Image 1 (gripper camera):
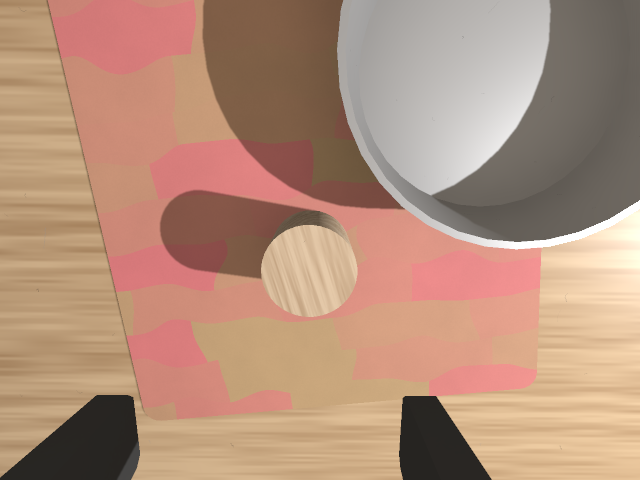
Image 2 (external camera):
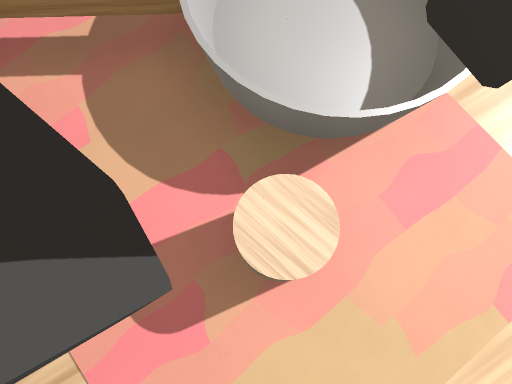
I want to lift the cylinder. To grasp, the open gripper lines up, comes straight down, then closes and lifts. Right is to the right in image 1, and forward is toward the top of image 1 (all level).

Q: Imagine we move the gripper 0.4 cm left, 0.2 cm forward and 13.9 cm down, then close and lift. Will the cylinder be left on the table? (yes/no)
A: yes

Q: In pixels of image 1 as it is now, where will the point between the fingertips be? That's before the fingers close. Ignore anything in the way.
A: (292, 249)

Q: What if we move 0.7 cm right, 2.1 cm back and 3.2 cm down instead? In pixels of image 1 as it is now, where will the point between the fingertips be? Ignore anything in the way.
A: (307, 410)

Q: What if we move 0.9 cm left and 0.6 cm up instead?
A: (219, 448)

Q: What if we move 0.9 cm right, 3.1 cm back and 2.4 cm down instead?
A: (312, 458)

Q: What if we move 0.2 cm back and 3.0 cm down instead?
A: (282, 359)

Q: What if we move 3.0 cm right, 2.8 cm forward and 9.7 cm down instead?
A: (361, 217)
